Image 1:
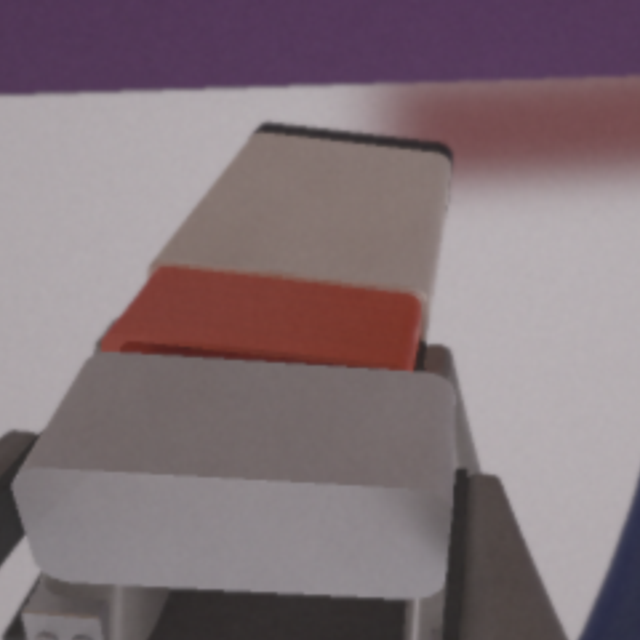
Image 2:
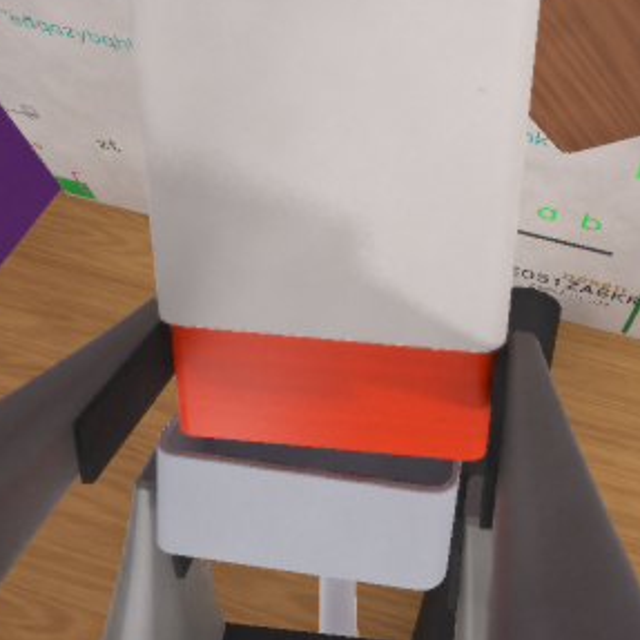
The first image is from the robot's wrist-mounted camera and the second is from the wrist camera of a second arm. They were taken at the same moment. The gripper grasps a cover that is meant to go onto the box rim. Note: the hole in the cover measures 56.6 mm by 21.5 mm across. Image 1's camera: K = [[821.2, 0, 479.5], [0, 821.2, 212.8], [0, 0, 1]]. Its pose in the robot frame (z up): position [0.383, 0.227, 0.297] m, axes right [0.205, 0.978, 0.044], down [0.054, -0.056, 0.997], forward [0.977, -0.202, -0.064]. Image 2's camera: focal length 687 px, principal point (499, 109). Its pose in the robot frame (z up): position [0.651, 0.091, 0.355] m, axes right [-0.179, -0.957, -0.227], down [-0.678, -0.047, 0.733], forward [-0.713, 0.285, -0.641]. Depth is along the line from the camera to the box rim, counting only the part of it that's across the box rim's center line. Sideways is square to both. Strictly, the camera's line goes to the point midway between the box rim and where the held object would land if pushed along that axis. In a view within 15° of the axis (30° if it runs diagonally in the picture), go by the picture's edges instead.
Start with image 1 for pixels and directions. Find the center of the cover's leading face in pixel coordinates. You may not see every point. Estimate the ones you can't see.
(273, 417)
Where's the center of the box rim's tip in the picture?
(256, 394)
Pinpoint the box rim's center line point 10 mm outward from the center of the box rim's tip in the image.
(240, 431)
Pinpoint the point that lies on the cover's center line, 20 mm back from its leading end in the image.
(244, 517)
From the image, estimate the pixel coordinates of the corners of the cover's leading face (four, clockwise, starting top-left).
(77, 348), (457, 373), (446, 477), (100, 457)
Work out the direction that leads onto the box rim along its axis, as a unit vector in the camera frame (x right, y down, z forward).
[0.03, -0.44, 0.90]
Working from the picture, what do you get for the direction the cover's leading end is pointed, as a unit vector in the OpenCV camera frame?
[-0.01, -0.52, 0.85]
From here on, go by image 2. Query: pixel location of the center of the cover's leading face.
(320, 429)
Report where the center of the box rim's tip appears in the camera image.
(343, 405)
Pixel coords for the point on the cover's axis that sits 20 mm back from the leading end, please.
(314, 507)
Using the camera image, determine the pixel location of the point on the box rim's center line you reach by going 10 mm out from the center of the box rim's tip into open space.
(343, 445)
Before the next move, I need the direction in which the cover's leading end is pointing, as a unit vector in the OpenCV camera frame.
[0.13, -0.96, -0.25]
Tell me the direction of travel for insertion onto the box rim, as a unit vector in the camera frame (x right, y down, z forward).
[0.08, -0.94, -0.33]
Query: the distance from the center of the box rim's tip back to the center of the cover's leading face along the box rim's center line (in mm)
13.2 mm
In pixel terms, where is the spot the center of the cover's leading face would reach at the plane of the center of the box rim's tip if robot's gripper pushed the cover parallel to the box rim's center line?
(320, 377)
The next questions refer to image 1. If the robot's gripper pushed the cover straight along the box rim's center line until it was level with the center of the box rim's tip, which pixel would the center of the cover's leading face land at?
(291, 368)
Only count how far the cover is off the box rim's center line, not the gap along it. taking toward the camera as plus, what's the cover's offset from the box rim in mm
+8.4 mm
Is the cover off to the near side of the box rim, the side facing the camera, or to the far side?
near
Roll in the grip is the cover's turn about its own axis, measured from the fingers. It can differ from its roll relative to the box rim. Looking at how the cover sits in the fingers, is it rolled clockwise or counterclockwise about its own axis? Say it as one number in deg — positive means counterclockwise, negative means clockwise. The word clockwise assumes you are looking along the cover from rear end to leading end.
0
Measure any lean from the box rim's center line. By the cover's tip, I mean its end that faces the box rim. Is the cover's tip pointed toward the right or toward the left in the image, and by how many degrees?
Toward the left, 4°
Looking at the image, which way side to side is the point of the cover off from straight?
Left
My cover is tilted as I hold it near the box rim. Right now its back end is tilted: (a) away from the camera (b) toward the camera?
a
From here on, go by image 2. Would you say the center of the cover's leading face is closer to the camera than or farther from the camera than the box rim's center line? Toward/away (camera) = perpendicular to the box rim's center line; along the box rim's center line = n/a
Farther
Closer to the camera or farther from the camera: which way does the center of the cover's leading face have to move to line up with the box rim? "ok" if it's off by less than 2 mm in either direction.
Closer
